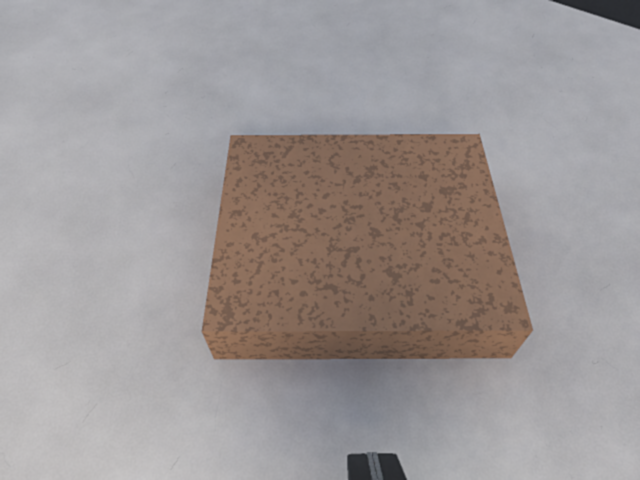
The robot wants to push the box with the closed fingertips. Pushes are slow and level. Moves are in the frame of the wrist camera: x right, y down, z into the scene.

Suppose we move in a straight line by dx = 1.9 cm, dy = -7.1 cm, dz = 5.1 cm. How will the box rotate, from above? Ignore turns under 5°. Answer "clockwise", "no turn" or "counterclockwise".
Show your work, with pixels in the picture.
The push goes from [371, 459] to [402, 246].
In the picture, it goes mostly up.
The center of mass is at [358, 236].
The push's line passes right of the center of mass.
Pushing up, right of the center of mass, turns it counterclockwise.
Answer: counterclockwise

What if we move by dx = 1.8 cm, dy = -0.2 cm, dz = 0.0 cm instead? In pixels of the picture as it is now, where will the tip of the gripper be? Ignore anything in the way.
[424, 453]

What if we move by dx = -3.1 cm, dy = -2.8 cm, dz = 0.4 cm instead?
[280, 372]
